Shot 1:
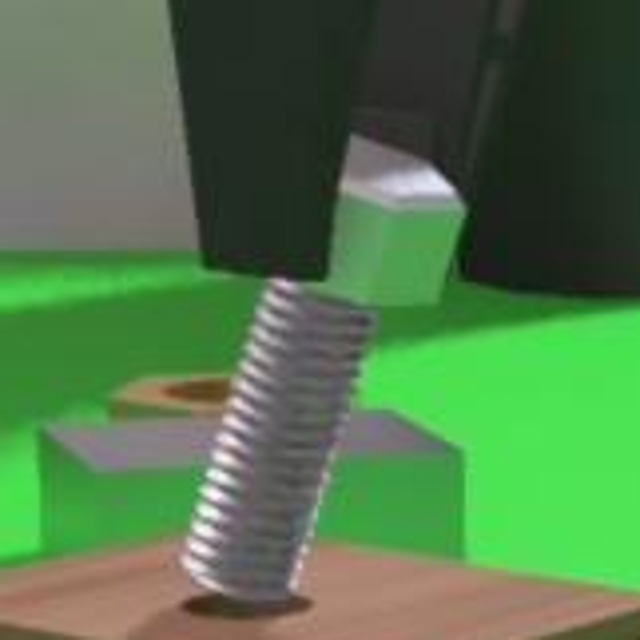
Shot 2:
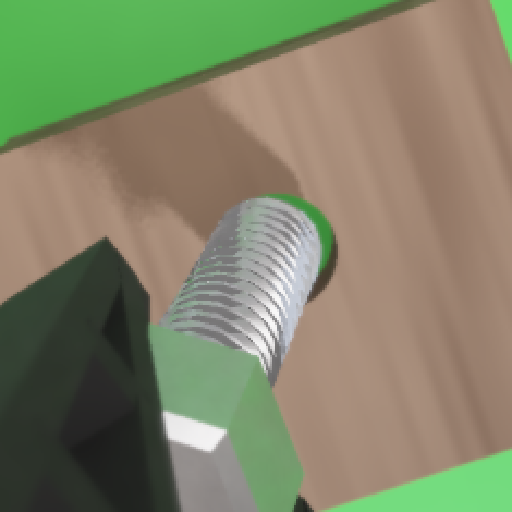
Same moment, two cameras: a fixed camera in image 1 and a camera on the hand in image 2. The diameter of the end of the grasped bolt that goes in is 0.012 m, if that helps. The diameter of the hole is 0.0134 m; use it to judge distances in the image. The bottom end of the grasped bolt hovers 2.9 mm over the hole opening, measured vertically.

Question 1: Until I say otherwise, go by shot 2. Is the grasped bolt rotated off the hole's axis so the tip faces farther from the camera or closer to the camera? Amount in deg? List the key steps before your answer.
Tip at (269, 244)
30 mm back along its center line: (192, 402)
If it were straight, that would be at (288, 348)
The difference has a component of 43.0 px farther from the camera
At about 11.4 px/mm, that's 43.0 / 11.4 = 3.8 mm
Its rear end leans asin(3.8 / 30) = 7° that way, so its tip points closer to the camera
Answer: 7 degrees closer

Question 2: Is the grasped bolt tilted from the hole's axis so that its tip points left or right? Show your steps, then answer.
Tip at (269, 244)
30 mm back along its center line: (192, 402)
If it were straight, that would be at (288, 348)
The difference has a component of 106.0 px left
At about 11.78 px/mm, that's 106.0 / 11.78 = 9.0 mm
Its rear end leans asin(9.0 / 30) = 17° that way, so its tip points right
Answer: right

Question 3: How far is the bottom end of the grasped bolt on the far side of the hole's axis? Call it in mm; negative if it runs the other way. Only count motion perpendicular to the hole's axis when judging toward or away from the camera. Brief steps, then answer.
Shot 2: tip at (269, 244), hole at (276, 252)
Shot 1: tip at (235, 580), hole at (246, 604)
Let g be the gap along the axis, d the offset away from shot 2's camera, and s the offset to the right in shot 2
s ≈ -0.6 mm
In shot 2 it looks -1.0 mm out along the axis: 0.3 g + 0.96 d + 0.01 s = -1.0
In shot 1 it looks 2.5 mm out along the axis: 0.98 g + 0.14 d + 0.17 s = 2.5
Solving: g = 2.9 mm, d = -2.0 mm
Answer: -2.0
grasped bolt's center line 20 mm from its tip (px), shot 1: (290, 400)
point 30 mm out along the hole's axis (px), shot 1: (241, 311)
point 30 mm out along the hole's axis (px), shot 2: (297, 355)
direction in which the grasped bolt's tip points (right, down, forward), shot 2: [0.29, -0.28, 0.92]
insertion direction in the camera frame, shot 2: [0.02, -0.10, 0.99]
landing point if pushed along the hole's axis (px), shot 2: (267, 237)
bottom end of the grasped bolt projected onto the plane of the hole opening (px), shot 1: (235, 608)

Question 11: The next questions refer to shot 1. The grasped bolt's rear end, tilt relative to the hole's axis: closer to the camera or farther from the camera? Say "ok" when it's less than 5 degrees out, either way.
closer
